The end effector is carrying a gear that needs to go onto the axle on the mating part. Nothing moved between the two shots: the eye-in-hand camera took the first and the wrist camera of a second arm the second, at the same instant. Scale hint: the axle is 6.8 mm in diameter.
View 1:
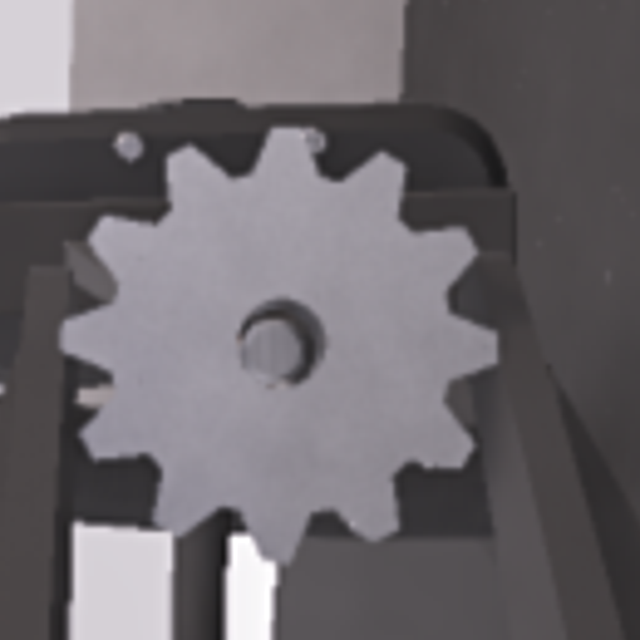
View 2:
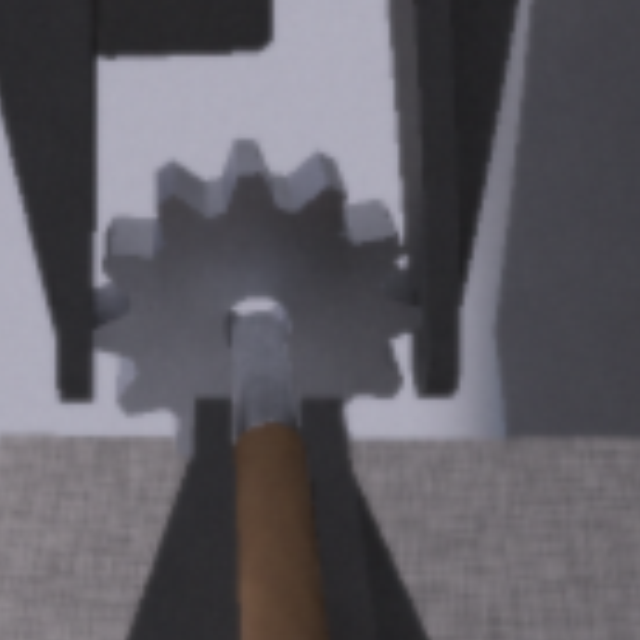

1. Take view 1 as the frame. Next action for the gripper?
It's lined up and straight, so slide it straight on.
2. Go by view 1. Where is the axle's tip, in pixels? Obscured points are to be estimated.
[274, 351]
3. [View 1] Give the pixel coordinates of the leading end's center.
[274, 350]
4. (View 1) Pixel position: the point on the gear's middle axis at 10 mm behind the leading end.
[280, 344]
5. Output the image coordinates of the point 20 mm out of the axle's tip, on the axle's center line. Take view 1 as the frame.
[290, 343]
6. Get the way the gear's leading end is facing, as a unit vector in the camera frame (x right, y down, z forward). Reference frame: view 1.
[0.00, 0.14, 0.99]
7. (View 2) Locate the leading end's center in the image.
[257, 328]
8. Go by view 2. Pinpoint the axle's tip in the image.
[258, 332]
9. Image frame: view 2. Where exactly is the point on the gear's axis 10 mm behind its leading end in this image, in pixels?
[252, 294]
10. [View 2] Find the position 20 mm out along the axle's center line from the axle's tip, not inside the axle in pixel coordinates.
[251, 263]
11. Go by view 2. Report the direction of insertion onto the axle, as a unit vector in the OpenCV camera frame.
[0.00, 0.51, -0.86]
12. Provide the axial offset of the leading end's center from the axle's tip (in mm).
0.8
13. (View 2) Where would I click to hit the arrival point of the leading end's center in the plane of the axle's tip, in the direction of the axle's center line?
[258, 332]
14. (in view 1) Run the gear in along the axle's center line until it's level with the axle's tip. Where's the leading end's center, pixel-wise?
[274, 351]
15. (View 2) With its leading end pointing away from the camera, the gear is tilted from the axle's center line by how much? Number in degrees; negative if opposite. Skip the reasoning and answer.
-1
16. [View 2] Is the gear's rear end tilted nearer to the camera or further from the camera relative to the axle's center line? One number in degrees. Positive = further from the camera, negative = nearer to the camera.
1
